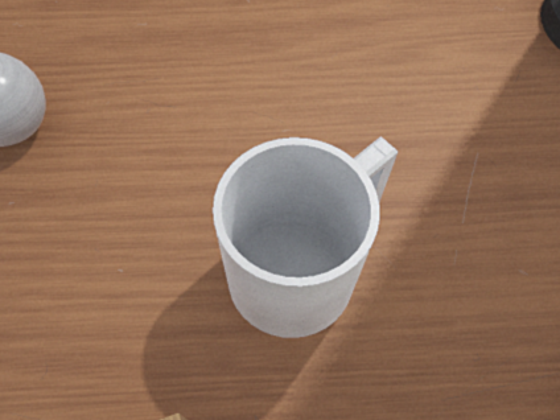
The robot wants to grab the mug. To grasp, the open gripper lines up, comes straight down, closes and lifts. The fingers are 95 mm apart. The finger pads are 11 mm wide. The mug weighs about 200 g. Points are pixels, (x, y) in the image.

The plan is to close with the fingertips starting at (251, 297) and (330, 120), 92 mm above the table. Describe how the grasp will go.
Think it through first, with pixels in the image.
Way in: clear.
Between the pads: nothing. They close 4 mm short of it.
Answer: The fingers miss it, and close on air.
